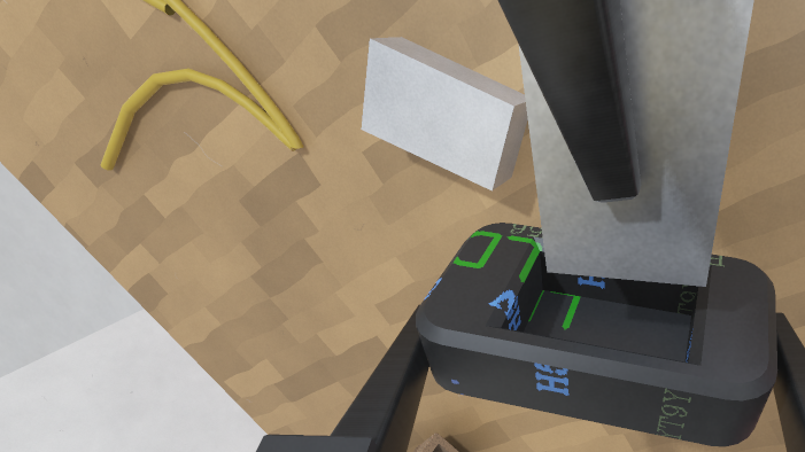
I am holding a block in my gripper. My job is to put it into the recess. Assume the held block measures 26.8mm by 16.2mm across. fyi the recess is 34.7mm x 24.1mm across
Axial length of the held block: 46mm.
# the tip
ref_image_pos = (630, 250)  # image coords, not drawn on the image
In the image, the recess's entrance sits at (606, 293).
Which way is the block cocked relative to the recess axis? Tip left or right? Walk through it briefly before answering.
Tip at (630, 250)
30 mm back along its center line: (635, 72)
If it were straight, that would be at (646, 72)
The difference has a component of 11.0 px left
At about 7.35 px/mm, that's 11.0 / 7.35 = 1.5 mm
Its rear end leans asin(1.5 / 30) = 3° that way, so its tip points right
Final answer: right
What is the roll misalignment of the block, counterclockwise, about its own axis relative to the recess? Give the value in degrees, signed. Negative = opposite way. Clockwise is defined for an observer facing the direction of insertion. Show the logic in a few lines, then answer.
Across its tip, its midline runs from (557, 244) to (707, 256)
Matched to the recess, that would run from (558, 242) to (706, 259)
So it's rolled about 3° counterclockwise
Final answer: 3
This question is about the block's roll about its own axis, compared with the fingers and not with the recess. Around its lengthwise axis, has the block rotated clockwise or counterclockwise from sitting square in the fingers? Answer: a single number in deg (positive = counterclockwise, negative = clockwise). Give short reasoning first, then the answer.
Across its tip, its midline runs from (557, 244) to (707, 256)
Square in the fingers, that would run from (558, 242) to (706, 259)
So it's rolled about 3° counterclockwise
Final answer: 3
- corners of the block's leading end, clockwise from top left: (567, 219), (708, 230), (706, 287), (547, 272)
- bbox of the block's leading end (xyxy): [547, 219, 708, 287]
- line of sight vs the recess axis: 48°
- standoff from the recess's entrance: 10.5 mm
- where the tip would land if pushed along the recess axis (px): (627, 294)
